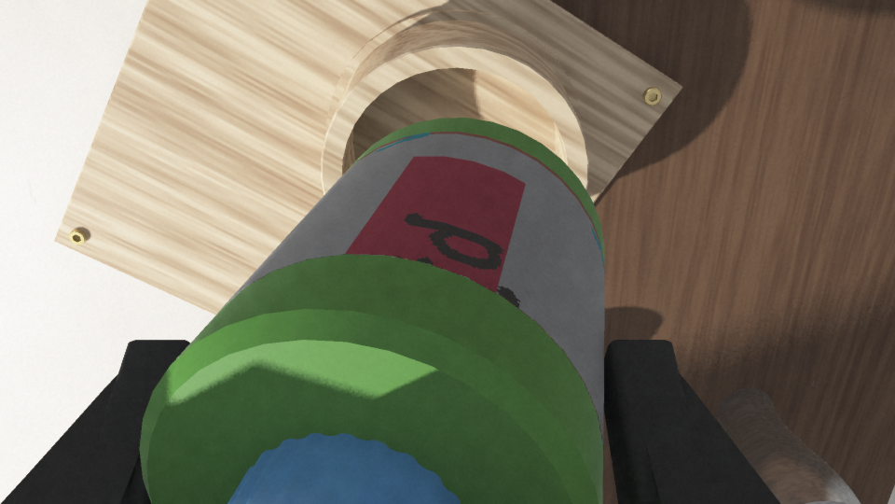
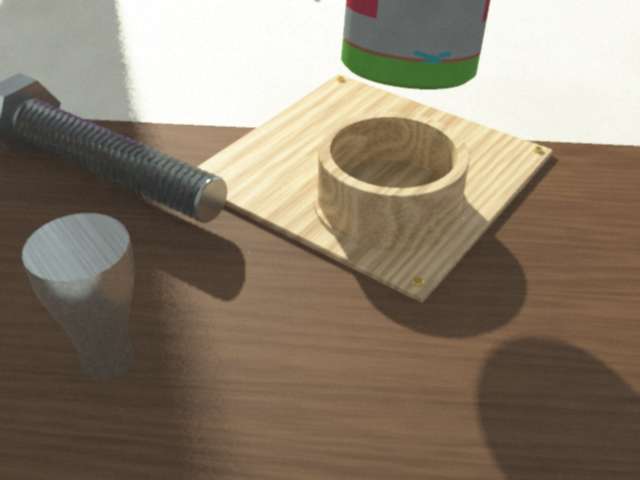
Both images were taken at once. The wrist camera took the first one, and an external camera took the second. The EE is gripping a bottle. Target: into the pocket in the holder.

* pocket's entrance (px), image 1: (454, 180)
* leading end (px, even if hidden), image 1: (464, 248)
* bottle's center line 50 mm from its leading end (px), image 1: (394, 428)
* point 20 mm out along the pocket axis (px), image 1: (455, 220)
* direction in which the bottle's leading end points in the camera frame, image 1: [0.19, -0.44, 0.88]
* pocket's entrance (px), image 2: (393, 150)
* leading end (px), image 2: (407, 69)
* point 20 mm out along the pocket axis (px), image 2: (397, 106)
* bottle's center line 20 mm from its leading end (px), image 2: (415, 13)
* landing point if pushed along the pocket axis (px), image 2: (399, 152)
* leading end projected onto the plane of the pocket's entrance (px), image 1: (461, 169)
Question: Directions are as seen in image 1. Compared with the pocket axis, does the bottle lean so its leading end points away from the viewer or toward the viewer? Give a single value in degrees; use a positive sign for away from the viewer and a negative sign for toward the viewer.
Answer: 3
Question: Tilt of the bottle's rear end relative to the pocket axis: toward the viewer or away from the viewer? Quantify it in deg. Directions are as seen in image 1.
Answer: toward, 3°
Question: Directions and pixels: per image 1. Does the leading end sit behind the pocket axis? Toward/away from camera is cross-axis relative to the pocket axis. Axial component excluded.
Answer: no
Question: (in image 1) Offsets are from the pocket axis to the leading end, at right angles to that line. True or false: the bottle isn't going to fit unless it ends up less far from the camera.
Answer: False
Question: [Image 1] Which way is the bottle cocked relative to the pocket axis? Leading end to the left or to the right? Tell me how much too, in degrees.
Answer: right, 11°
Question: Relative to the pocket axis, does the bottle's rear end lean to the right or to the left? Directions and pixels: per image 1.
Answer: left
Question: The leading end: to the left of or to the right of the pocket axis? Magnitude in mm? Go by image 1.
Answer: right, 1.5 mm
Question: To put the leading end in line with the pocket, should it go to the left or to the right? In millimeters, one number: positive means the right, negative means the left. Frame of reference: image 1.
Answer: -1.5
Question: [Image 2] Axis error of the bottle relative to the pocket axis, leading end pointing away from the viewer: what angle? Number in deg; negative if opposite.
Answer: -11
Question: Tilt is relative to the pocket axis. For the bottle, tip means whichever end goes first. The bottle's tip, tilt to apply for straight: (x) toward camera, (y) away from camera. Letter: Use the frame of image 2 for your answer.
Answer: y
